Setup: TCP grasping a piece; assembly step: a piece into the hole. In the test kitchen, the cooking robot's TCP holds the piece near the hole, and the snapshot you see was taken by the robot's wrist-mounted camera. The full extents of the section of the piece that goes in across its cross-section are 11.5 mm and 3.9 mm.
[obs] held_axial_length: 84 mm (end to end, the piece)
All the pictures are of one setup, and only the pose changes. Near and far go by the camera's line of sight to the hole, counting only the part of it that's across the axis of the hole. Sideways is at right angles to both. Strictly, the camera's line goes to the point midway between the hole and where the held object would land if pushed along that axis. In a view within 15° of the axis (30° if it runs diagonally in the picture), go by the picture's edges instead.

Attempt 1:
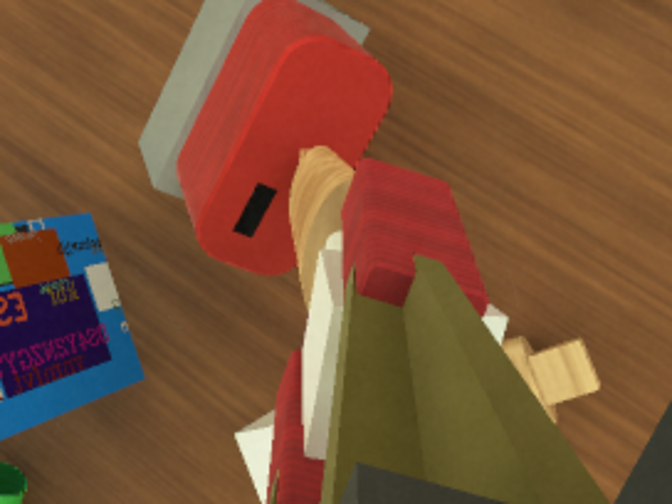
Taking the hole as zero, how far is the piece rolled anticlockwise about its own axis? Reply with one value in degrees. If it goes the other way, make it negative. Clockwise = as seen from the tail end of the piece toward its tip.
+19.0

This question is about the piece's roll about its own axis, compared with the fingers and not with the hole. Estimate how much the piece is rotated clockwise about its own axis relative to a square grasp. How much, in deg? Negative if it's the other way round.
-8.3
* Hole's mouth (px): (254, 210)
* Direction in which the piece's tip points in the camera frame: [-0.16, -0.43, 0.89]

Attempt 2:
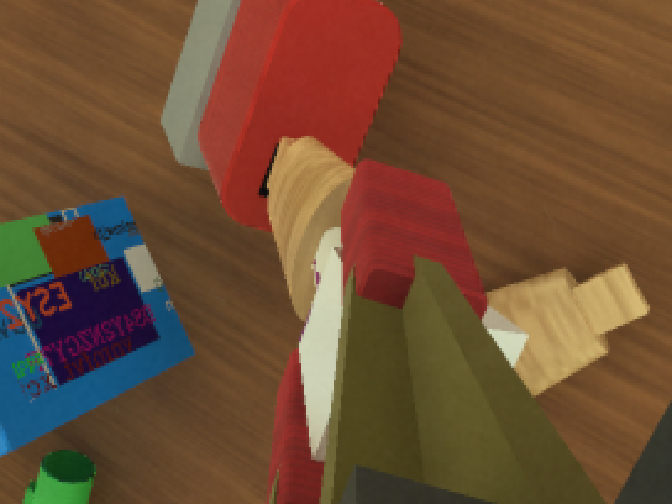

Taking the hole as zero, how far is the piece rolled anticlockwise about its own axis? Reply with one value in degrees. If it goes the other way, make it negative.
+3.1

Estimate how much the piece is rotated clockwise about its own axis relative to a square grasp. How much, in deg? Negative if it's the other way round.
0.0
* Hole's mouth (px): (277, 172)
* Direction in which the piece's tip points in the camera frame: [-0.25, -0.47, 0.85]

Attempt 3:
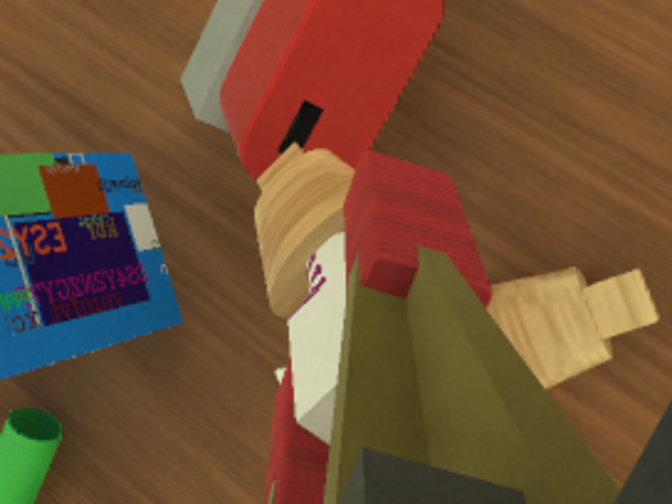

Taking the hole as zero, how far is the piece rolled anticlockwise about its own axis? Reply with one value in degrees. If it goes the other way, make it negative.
-18.0

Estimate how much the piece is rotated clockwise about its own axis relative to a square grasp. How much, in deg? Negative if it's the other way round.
+28.5
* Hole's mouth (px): (300, 130)
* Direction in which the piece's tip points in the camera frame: [-0.25, -0.47, 0.85]

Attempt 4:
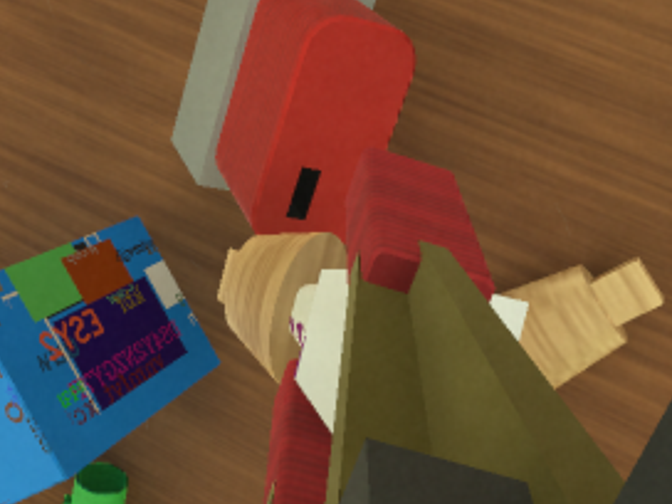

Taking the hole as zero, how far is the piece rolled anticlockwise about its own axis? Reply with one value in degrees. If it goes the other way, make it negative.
-5.0

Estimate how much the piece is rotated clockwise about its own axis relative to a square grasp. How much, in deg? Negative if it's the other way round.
+5.2
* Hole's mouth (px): (303, 194)
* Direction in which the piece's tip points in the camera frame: [-0.42, -0.14, 0.90]

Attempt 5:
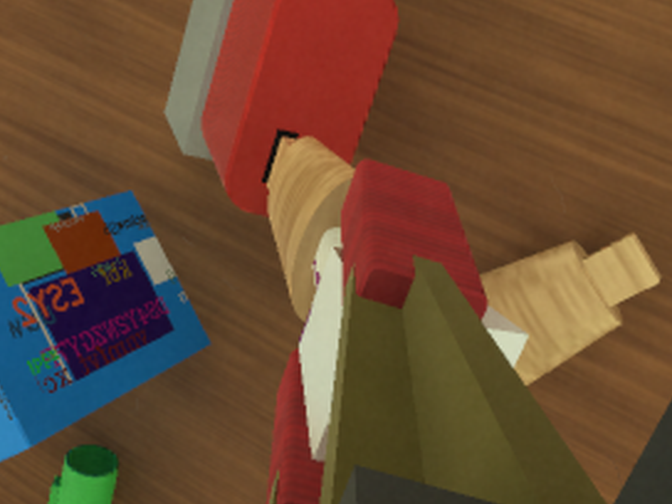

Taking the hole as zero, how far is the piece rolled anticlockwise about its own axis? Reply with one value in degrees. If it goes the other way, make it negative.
0.0

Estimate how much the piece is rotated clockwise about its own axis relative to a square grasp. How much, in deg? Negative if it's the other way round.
0.0
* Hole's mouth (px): (280, 157)
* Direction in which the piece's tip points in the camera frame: [-0.25, -0.47, 0.85]

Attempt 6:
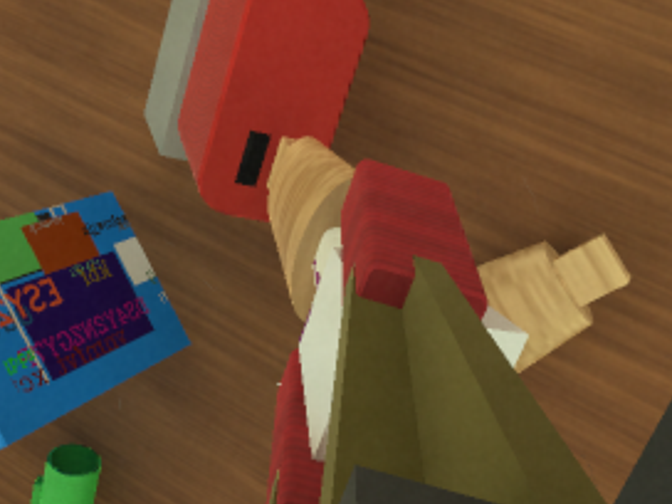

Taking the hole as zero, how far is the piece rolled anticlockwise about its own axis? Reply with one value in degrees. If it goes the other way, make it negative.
0.0

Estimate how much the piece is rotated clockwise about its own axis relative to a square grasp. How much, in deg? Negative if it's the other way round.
0.0
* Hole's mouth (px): (252, 159)
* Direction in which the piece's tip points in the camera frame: [-0.25, -0.47, 0.85]

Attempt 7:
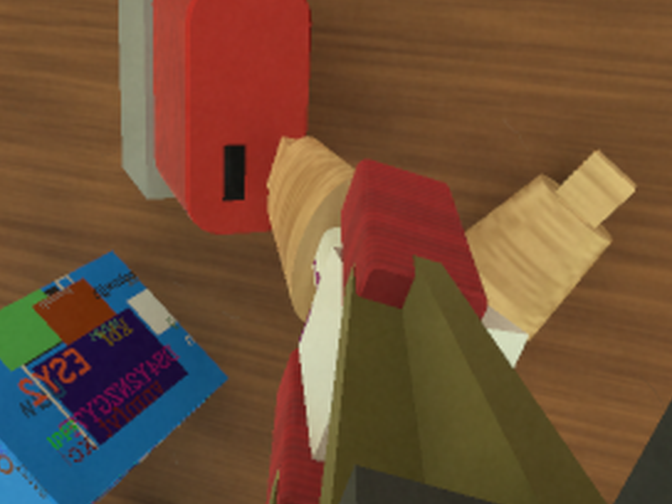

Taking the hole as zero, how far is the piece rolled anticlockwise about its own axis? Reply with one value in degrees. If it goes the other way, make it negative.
-13.2

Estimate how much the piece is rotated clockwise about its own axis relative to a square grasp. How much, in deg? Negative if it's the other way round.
0.0
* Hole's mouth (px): (234, 173)
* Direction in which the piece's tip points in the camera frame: [-0.25, -0.47, 0.85]
